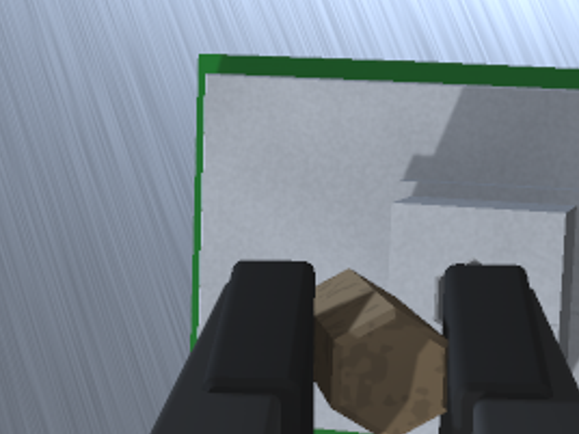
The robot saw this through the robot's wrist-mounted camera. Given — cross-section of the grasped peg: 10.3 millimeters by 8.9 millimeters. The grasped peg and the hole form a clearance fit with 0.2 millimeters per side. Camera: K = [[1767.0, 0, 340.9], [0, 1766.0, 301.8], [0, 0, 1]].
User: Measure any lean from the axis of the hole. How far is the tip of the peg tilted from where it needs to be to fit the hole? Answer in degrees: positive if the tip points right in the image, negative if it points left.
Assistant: -21°

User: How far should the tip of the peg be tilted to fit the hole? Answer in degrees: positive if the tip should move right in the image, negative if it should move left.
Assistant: +21°

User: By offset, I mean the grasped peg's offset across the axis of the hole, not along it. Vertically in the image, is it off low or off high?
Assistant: High

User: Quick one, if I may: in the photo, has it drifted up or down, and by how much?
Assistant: Up, 7.0 mm

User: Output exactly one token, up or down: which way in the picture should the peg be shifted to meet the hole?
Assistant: down
